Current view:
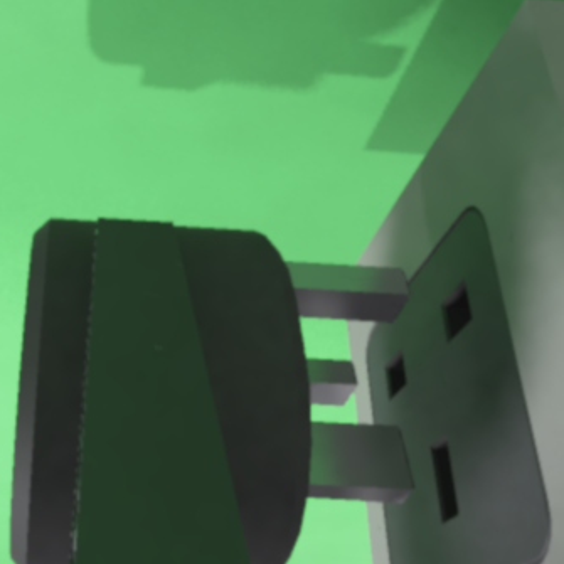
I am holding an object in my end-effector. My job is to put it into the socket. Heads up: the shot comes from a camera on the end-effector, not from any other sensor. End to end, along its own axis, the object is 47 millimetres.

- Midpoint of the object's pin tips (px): (389, 407)
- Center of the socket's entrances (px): (434, 417)
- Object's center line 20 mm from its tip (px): (234, 398)
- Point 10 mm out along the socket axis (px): (354, 410)
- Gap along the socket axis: 0.5 cm
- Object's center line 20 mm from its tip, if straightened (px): (233, 394)
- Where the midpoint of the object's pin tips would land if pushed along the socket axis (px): (430, 410)
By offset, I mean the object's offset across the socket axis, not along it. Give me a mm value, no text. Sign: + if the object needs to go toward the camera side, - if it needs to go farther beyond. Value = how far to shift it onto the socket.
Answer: 1
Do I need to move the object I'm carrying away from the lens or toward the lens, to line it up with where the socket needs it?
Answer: I need to move it toward the lens.
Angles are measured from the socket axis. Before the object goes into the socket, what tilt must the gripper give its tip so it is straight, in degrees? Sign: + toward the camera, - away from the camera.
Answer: +2°
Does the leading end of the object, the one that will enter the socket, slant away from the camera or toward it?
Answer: away
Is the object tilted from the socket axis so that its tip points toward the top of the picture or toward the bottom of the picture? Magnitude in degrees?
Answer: 1 degree up
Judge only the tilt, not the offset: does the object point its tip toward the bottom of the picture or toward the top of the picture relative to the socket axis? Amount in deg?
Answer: 1 degree up
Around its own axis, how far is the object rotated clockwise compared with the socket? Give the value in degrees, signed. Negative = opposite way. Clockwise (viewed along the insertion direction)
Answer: -10
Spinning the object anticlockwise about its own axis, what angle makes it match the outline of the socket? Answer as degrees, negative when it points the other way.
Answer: -10
